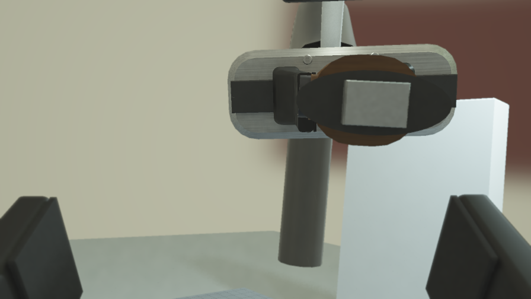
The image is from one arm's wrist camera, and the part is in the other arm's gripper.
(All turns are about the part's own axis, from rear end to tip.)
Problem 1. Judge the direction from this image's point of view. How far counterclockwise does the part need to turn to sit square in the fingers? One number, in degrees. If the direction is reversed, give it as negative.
4
